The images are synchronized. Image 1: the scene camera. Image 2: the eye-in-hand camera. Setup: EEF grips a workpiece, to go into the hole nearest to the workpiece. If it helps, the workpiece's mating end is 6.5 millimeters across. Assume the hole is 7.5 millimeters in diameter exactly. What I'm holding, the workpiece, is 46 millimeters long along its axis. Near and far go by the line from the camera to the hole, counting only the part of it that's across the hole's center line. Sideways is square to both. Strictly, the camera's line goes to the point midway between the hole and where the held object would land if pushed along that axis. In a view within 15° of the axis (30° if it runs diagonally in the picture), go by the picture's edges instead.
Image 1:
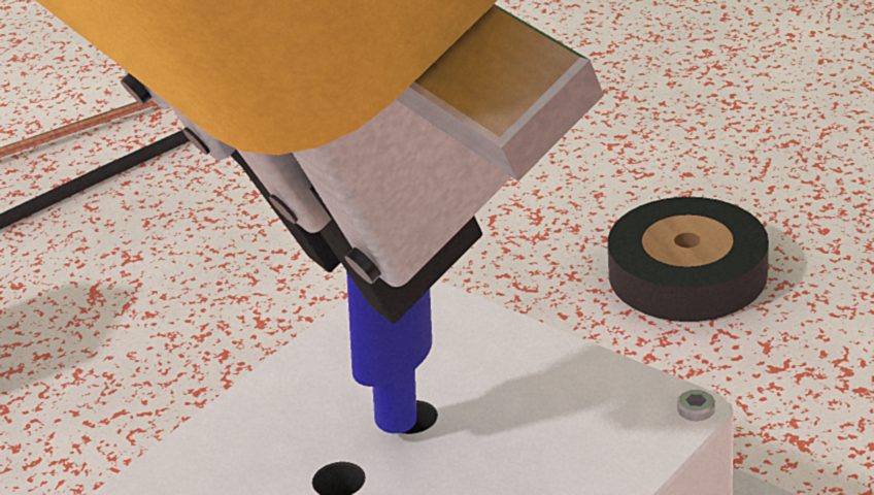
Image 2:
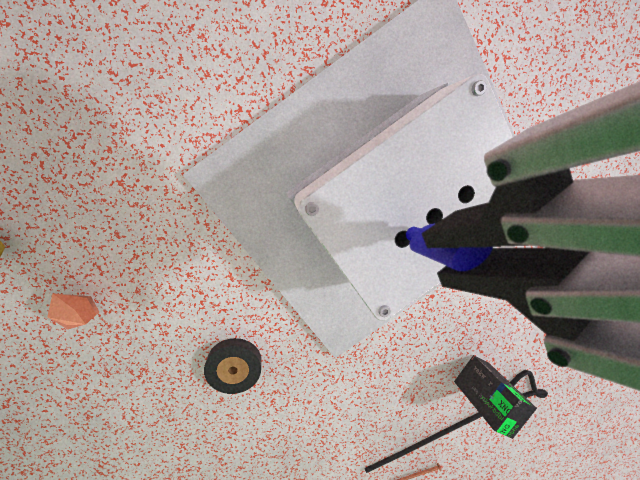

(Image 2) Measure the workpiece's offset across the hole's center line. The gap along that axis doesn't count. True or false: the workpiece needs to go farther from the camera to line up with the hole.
False

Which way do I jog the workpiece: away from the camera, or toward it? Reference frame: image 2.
toward

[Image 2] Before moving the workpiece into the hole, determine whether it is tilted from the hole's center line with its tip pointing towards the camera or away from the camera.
Away

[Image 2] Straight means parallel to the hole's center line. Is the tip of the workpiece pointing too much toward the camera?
No

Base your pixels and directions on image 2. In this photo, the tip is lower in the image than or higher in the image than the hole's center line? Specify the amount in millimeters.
Higher, 4 mm

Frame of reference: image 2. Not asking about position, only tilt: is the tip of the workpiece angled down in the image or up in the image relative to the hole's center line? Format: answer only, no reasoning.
Down

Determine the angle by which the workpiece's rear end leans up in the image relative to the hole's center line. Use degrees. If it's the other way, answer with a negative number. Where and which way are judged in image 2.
4
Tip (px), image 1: [395, 419]
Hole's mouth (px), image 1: [412, 416]
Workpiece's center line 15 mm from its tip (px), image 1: [392, 347]
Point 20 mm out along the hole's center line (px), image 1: [399, 314]
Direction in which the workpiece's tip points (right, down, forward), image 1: [0.02, 0.77, 0.64]
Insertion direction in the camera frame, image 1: [0.09, 0.82, 0.57]
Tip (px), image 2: [413, 233]
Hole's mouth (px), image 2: [403, 239]
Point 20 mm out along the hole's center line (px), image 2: [423, 251]
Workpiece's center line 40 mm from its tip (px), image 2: [462, 249]
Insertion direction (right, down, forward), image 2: [-0.15, -0.27, 0.95]
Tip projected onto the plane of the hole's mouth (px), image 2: [410, 232]
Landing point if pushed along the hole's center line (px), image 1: [397, 434]

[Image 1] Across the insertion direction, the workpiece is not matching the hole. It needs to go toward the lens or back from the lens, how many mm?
Back from the lens, 4 mm.

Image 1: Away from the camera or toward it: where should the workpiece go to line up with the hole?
Away from it
